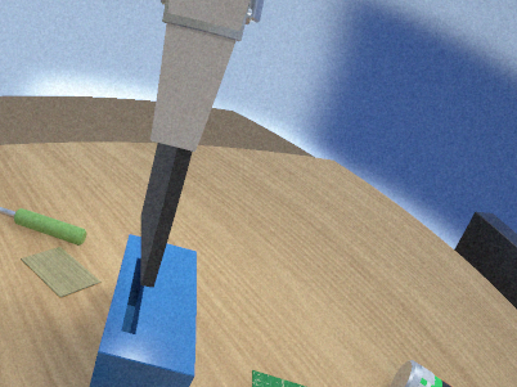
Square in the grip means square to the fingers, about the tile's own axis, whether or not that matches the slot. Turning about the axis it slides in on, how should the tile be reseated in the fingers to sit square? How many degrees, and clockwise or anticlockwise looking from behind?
6 degrees clockwise

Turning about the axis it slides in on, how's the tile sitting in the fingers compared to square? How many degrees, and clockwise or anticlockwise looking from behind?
6 degrees anticlockwise

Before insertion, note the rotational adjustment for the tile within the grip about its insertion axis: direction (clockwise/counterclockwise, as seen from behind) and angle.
Clockwise, 6°

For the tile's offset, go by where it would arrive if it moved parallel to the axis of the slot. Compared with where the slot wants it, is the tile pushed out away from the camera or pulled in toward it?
Pushed out

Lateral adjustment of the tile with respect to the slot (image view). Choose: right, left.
Right

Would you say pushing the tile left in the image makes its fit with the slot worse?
Yes

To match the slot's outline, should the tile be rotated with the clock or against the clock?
with

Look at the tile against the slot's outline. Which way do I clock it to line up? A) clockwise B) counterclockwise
A

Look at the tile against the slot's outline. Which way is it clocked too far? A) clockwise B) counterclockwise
B
